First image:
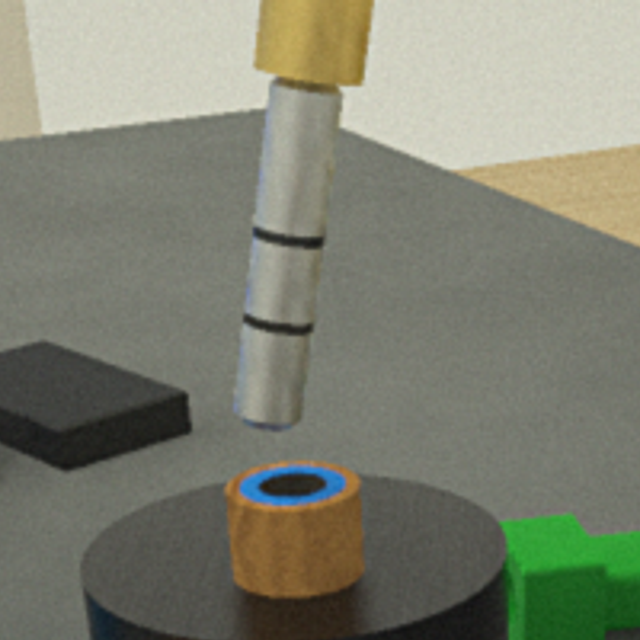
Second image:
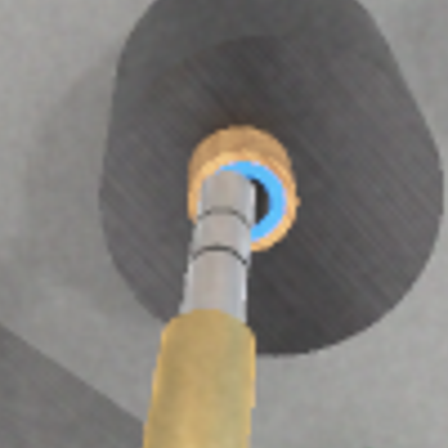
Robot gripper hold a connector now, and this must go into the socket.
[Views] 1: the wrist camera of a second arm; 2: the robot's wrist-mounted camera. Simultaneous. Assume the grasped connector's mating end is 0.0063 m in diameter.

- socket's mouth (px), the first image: [292, 485]
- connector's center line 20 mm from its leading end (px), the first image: [293, 199]
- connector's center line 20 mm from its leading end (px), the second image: [215, 289]
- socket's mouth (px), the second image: [242, 202]
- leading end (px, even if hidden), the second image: [227, 189]
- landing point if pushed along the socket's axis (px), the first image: [273, 504]
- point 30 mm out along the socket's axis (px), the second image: [254, 308]
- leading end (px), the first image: [266, 424]

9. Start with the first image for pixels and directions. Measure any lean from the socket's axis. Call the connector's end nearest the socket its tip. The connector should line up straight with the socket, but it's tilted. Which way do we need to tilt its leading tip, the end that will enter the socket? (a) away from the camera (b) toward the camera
a

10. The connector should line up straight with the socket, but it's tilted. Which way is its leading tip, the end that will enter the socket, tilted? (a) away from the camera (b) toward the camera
b

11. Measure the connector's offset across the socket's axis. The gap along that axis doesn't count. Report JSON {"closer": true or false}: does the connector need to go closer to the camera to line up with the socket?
{"closer": false}

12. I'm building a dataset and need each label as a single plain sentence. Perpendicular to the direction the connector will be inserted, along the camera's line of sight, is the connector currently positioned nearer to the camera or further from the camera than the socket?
It is positioned nearer to the camera.
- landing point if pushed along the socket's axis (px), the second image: [225, 166]

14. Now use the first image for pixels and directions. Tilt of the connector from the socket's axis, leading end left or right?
left

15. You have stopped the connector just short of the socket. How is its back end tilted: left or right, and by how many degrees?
Right, 11°
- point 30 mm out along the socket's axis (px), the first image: [268, 161]

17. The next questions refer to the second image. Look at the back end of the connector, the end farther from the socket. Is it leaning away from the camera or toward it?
Away
